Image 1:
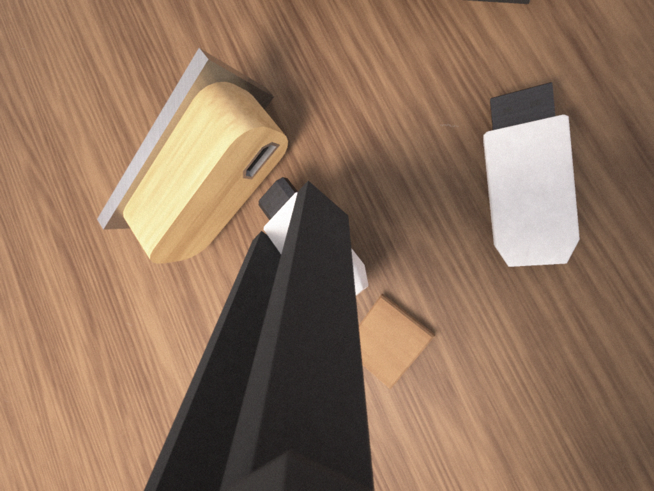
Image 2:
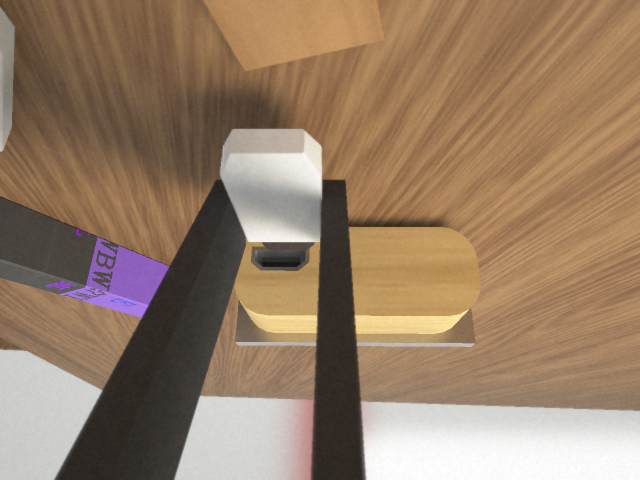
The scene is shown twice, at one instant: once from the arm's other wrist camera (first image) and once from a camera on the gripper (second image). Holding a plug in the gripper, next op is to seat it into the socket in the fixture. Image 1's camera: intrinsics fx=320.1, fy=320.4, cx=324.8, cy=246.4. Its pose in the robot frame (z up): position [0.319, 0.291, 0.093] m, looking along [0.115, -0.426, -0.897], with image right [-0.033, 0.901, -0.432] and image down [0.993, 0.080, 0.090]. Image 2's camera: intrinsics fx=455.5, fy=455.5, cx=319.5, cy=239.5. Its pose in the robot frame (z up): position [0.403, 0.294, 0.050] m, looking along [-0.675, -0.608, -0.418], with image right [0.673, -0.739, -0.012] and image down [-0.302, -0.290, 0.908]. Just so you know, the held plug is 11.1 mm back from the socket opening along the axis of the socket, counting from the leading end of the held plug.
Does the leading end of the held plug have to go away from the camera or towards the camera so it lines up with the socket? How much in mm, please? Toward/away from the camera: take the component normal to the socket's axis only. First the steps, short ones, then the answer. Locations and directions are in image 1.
Image 1: tip at (270, 191), socket at (259, 160)
Image 2: tip at (288, 243), socket at (280, 258)
Let g be the gap along the axis, d the offset away from image 1's camera, and s the offset to the right in image 1
s ≈ -3.2 mm
In image 1 it looks 10.2 mm out along the axis: 0.86 g + 0.51 d + 0.01 s = 10.2
In image 2 it looks 3.3 mm across the axis (right is positive): 0.66 d - 0.75 s = 3.3
Solving: g = 11.1 mm, d = 1.4 mm
So: Towards, 1.4 mm
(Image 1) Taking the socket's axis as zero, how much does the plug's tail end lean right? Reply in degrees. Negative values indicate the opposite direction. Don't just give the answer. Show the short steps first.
Tip at (270, 191)
10 mm back along its center line: (286, 212)
If it were straight, that would be at (287, 212)
The difference has a component of 0.5 px left
At about 2.93 px/mm, that's 0.5 / 2.93 = 0.2 mm
Its tail end leans asin(0.2 / 10) = 1° that way, so its tip points right
So: -1
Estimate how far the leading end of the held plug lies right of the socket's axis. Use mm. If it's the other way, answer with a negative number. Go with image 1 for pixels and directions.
-3.2
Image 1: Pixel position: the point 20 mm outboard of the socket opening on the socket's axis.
(292, 203)
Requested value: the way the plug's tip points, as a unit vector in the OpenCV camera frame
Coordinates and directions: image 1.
[-0.59, -0.78, 0.23]
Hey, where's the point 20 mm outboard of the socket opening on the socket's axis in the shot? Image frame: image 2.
(271, 228)
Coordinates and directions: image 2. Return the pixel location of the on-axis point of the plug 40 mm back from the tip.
(271, 160)
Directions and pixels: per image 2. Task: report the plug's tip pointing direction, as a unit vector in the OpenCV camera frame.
[0.02, 0.40, 0.92]
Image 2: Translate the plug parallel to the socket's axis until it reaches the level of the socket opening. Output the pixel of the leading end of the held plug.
(291, 258)
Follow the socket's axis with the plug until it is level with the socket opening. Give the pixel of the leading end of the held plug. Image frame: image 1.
(253, 168)
